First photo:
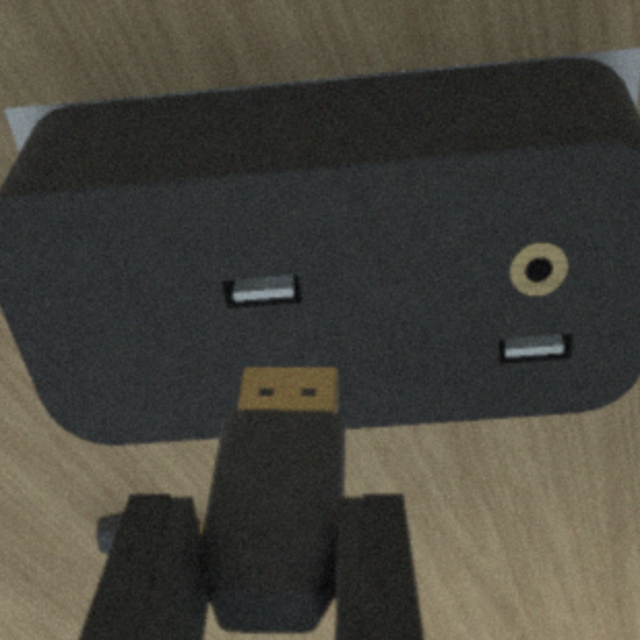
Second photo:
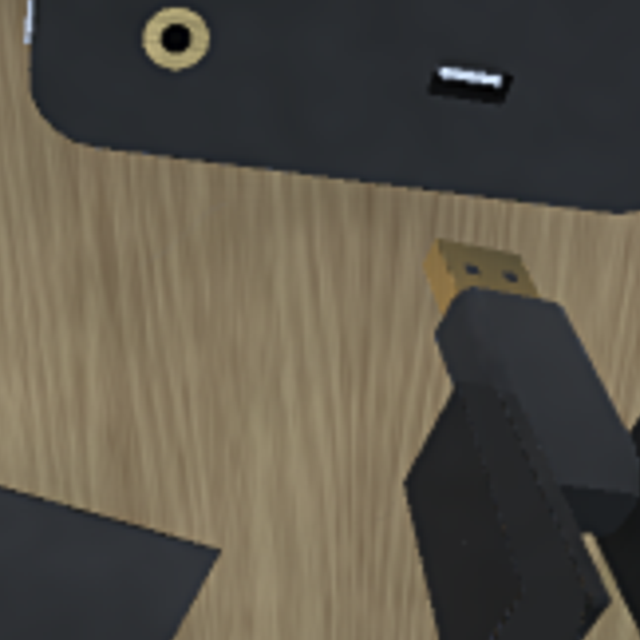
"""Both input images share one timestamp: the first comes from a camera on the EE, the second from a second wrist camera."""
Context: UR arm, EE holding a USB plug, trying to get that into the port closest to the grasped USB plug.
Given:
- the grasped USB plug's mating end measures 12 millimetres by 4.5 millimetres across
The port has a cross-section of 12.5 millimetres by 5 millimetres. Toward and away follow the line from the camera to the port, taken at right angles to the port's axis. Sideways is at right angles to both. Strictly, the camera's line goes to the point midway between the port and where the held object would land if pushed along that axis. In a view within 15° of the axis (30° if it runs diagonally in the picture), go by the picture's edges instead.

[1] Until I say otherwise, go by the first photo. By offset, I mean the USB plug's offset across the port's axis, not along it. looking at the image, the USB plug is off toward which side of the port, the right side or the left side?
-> the right side
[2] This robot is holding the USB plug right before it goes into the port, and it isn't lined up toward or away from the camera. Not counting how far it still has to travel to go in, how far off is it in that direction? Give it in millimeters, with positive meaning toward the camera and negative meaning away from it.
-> +9.2 mm
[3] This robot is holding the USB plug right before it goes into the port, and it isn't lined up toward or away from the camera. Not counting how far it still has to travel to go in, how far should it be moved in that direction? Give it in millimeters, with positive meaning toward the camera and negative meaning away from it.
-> -9.2 mm
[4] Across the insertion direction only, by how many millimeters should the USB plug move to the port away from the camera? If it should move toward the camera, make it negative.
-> +9.2 mm
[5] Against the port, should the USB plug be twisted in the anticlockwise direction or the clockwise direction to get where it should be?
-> anticlockwise
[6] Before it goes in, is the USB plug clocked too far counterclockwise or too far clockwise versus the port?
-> clockwise
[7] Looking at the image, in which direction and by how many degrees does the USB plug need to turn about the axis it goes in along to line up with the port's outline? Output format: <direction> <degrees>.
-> counterclockwise 5
